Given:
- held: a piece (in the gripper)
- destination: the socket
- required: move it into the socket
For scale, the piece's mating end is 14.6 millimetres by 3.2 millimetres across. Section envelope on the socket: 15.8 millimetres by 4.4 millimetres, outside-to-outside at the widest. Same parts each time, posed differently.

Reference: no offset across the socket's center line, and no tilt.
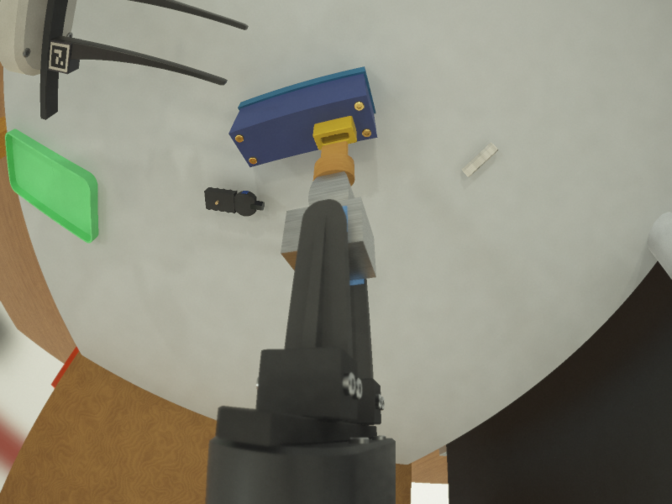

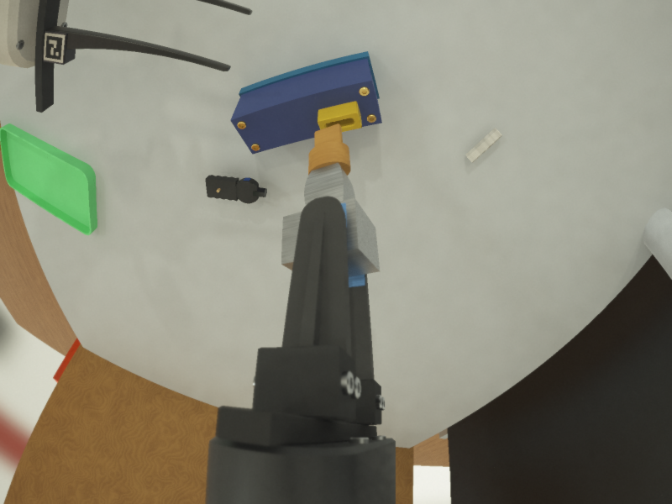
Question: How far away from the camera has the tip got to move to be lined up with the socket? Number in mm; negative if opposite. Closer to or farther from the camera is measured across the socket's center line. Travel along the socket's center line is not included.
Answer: 4.3
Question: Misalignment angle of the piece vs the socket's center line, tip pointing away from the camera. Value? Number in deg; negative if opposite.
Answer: -7
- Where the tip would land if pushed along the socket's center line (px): (328,118)

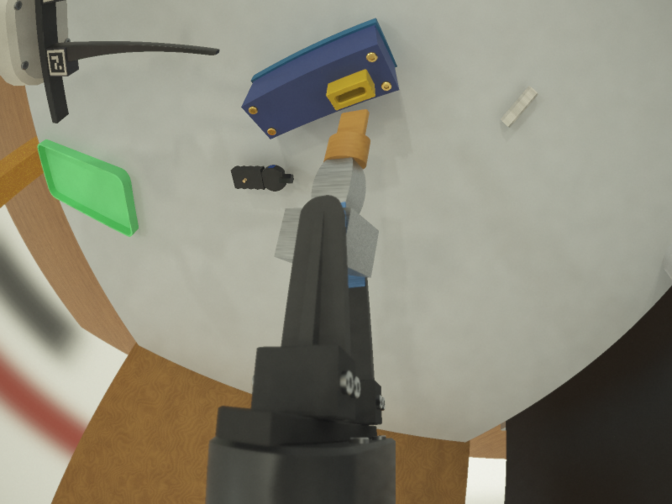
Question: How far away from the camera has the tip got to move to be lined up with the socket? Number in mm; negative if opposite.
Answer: -2.0
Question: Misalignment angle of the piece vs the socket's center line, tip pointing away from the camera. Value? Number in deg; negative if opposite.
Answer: -18
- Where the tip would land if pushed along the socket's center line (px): (355,98)

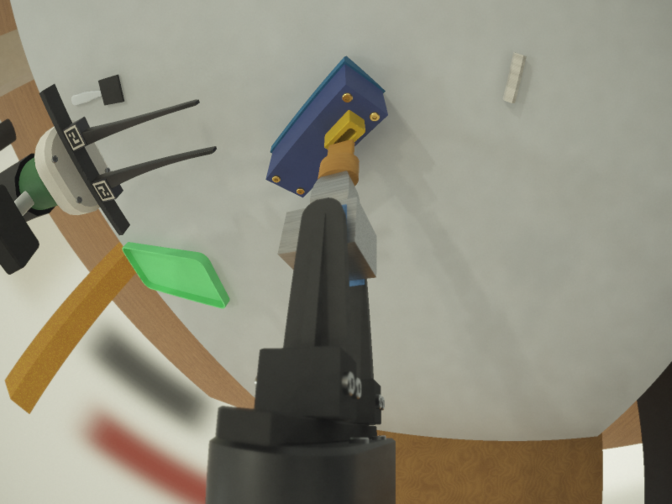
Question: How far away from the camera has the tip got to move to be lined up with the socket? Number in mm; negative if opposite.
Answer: -1.7
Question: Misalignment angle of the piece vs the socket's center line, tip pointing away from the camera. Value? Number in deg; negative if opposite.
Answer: -1
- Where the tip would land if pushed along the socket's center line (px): (341,142)

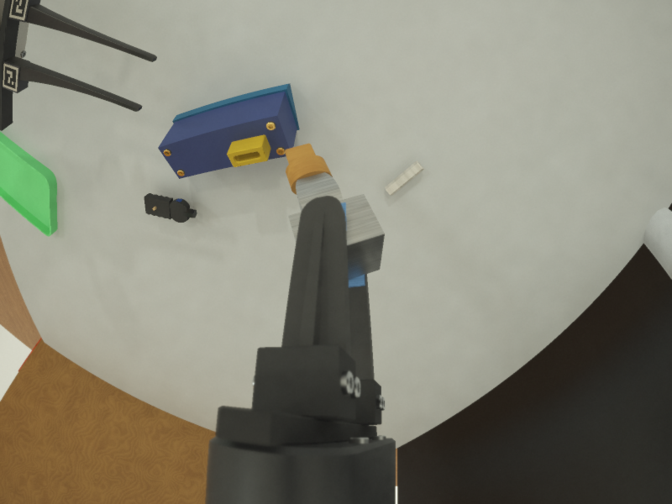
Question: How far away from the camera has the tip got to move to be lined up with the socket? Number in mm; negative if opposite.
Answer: 20.0
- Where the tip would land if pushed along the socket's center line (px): (298,142)

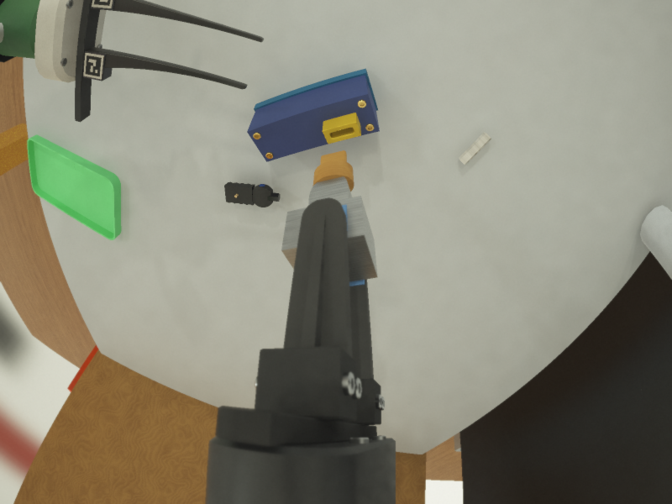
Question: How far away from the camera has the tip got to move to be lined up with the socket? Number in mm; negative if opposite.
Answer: 4.9
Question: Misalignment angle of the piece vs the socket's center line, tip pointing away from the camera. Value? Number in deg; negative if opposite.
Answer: 6
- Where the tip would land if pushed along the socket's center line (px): (334,127)

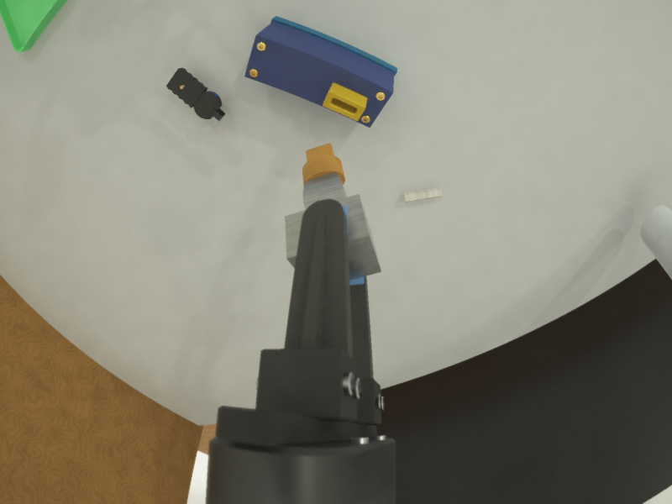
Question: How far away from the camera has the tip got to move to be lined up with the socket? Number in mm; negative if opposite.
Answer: -15.5
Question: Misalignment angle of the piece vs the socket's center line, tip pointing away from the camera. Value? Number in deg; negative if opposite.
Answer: 7
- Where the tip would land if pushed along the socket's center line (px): (327,123)

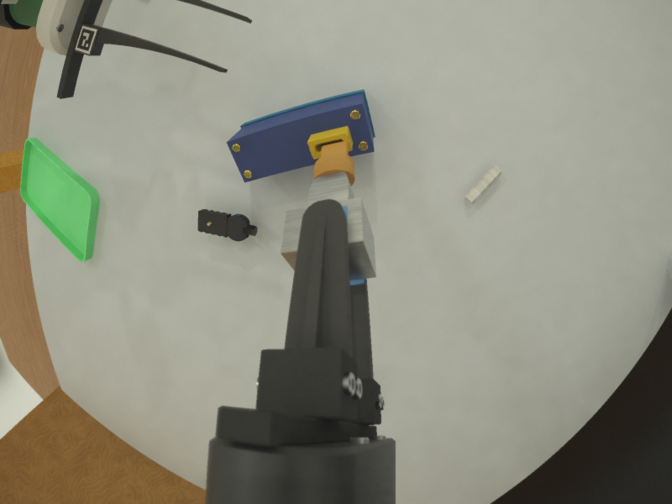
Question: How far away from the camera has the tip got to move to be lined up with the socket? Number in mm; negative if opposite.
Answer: 1.5
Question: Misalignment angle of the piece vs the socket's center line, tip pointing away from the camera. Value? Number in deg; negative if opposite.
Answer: -15
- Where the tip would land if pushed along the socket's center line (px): (334,144)
